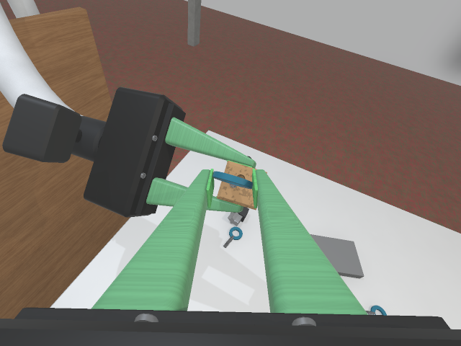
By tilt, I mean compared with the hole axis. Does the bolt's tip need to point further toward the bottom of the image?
No
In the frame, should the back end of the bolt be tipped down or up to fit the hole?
down
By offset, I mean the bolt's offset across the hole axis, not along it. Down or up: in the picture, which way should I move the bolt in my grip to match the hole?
up
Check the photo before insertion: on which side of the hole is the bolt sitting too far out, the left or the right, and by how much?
The left, 5.0 mm
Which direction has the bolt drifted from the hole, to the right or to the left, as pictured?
It has drifted to the left.
